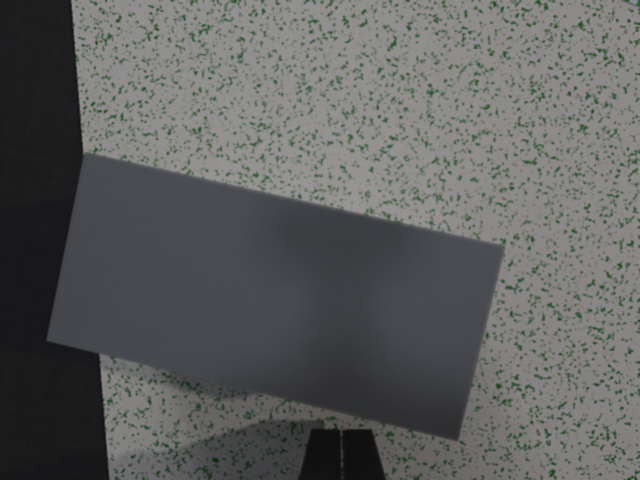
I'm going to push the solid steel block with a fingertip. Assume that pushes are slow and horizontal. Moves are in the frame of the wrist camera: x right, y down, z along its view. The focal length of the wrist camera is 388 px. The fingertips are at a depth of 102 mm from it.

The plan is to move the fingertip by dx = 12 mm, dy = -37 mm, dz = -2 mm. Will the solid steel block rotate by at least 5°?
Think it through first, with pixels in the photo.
The push goes from (342, 461) to (389, 321).
In the photo, it goes mostly up.
The center of mass is at (283, 280). Projected to the push's height, it's at (290, 274).
The push's line passes right of the center of mass.
Pushing up, right of the center of mass, turns it counterclockwise.
Answer: Yes
